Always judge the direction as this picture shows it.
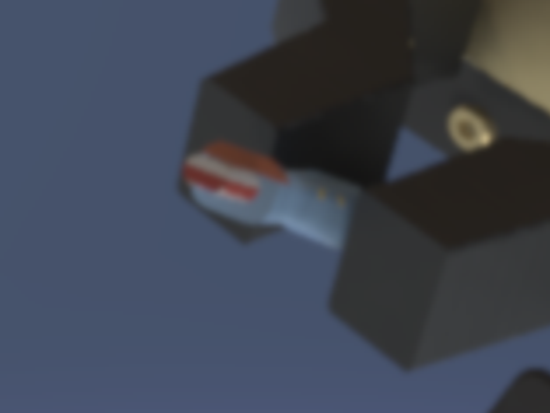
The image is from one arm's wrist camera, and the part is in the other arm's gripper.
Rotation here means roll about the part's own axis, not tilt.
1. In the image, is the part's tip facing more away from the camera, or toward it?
toward
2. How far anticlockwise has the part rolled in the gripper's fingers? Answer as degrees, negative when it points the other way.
15
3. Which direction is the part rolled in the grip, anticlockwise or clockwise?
anticlockwise
